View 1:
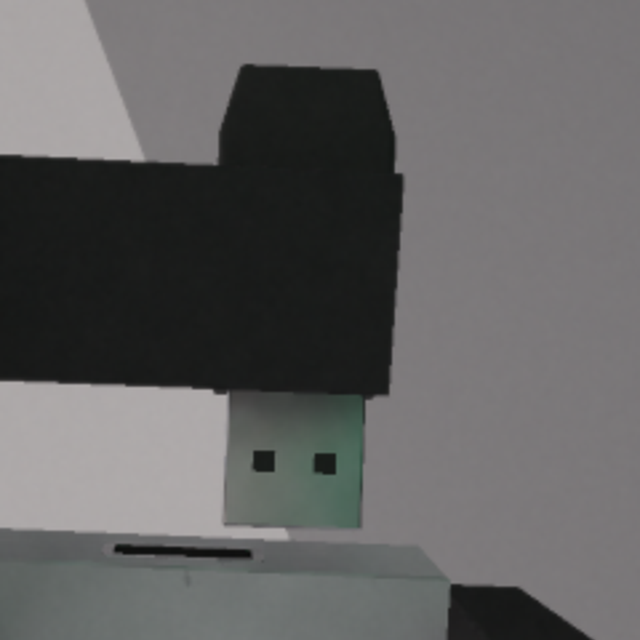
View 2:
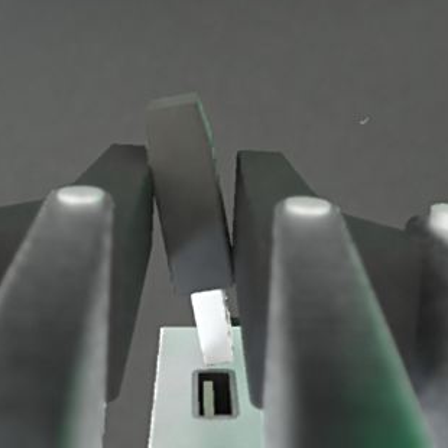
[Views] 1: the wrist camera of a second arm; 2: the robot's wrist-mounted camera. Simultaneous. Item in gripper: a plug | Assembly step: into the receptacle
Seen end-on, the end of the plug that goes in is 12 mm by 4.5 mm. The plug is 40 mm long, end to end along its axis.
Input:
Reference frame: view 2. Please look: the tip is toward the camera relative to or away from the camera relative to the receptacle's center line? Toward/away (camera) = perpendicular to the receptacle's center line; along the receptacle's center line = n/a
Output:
Away

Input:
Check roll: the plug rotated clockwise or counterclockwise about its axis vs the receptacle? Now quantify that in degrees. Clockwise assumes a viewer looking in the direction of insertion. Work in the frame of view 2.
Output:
Clockwise, 1 degree

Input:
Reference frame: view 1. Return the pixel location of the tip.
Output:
(290, 528)

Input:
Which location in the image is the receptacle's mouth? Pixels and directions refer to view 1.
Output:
(183, 552)

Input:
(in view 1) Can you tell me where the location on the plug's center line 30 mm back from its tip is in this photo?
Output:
(302, 191)

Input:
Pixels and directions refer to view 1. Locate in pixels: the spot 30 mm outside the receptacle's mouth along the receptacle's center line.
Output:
(197, 208)

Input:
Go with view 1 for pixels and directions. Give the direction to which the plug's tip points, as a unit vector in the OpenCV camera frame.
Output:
[-0.04, 1.00, -0.04]

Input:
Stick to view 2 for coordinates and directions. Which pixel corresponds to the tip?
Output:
(218, 346)

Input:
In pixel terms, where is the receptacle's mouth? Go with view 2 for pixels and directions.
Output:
(214, 392)

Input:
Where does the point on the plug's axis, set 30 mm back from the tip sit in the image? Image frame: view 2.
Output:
(184, 163)

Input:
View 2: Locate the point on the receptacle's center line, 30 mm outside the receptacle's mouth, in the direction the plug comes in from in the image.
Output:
(213, 193)

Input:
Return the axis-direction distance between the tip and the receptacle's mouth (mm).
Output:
3 mm

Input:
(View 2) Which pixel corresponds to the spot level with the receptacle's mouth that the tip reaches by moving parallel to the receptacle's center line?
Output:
(219, 362)

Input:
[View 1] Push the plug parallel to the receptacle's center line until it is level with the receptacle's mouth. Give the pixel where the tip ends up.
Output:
(288, 558)
